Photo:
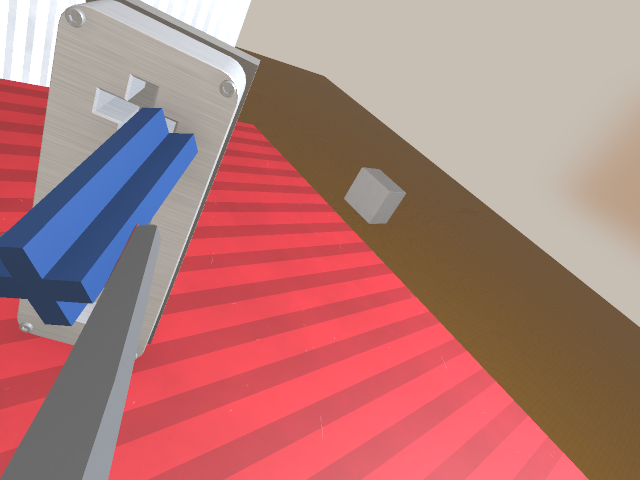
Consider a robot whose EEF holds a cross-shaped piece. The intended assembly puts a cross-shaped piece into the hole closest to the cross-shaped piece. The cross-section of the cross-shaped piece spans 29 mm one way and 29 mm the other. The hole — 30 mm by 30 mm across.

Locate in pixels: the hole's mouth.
x=135, y=117
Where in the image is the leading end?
x=162, y=142
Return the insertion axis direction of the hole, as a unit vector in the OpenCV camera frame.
[-0.04, -0.55, 0.83]
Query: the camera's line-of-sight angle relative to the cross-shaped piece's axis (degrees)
37
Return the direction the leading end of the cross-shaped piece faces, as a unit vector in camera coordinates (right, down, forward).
[0.11, -0.64, 0.76]
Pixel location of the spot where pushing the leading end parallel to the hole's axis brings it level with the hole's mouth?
x=163, y=139
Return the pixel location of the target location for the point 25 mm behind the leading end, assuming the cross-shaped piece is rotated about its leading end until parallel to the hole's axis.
x=142, y=166
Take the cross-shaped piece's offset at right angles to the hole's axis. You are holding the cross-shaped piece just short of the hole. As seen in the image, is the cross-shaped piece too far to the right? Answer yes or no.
Yes
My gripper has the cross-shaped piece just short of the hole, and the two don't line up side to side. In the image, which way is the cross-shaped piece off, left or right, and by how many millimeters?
Right, 9 mm
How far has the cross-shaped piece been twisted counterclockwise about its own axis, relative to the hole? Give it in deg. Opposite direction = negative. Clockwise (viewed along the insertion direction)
27
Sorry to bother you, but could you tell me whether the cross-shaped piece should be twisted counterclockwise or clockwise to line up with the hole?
Clockwise
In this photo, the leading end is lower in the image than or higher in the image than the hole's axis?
Lower
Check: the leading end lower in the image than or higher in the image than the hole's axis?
Lower
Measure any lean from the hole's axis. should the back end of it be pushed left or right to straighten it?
right
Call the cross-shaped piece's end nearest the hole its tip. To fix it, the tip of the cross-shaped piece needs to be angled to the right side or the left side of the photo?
It needs to be angled to the left side.
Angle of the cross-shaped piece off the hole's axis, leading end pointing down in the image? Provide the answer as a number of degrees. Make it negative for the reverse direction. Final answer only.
-6
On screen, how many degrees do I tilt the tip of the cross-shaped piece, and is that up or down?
6°, down
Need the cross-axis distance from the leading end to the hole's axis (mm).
13
